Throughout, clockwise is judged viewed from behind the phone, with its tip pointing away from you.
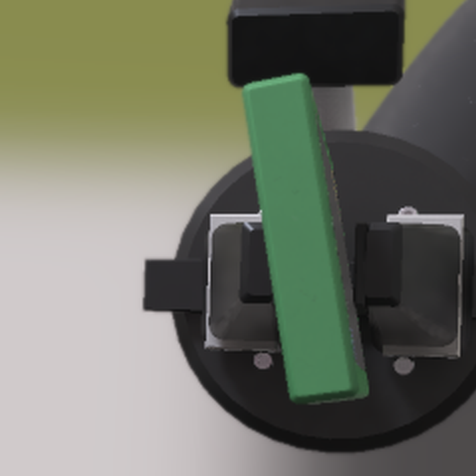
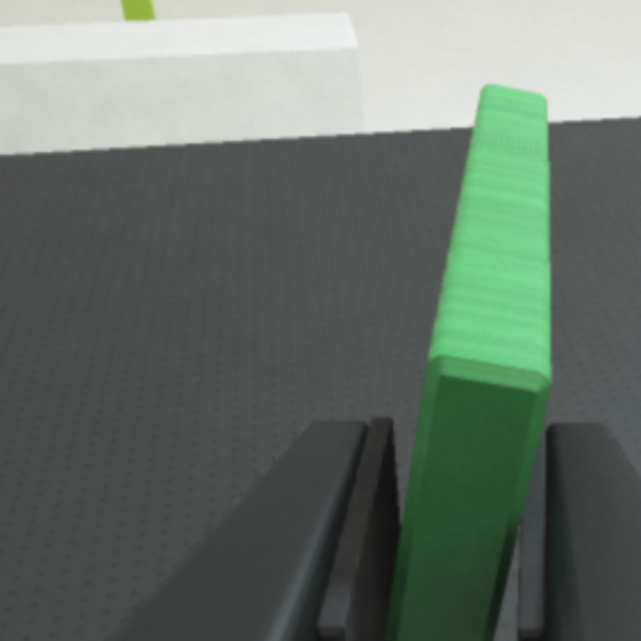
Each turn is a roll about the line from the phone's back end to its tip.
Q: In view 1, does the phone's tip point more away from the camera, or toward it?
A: Toward

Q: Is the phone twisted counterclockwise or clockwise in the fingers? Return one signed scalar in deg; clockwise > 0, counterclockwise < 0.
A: 10
